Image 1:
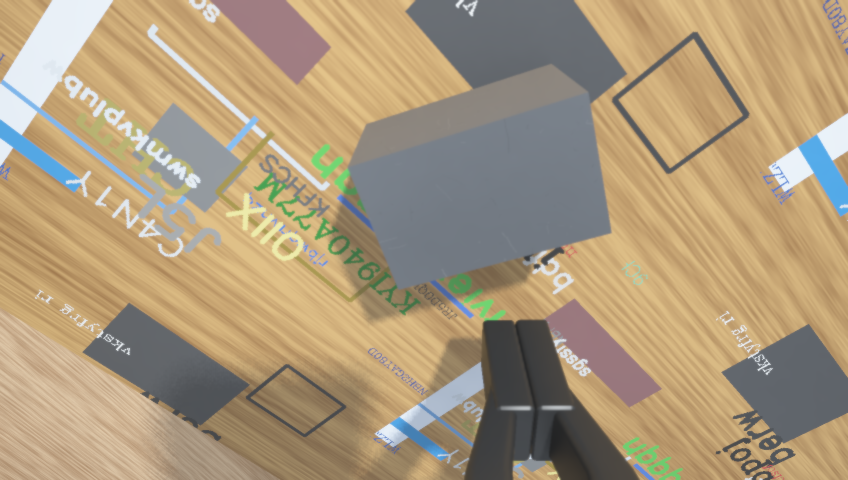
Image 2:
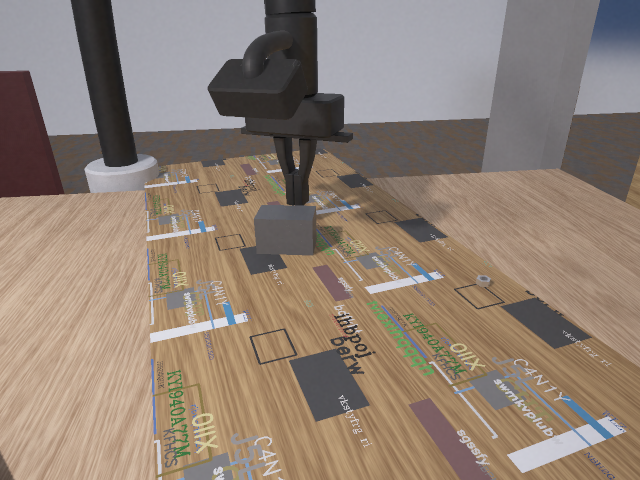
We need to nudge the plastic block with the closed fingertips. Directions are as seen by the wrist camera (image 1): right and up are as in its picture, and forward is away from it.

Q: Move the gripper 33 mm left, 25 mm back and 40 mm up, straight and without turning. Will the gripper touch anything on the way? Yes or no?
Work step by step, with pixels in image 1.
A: Path of the gripper's tip: (513, 343) to (390, 192)
Height above the table: 24 mm to 27 mm
After 25 mm, a finger hits the plastic block at (432, 278).
Answer: Yes

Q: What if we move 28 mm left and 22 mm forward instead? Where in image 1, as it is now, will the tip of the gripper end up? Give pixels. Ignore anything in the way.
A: (414, 329)

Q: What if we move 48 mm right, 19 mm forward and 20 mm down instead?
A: (652, 394)
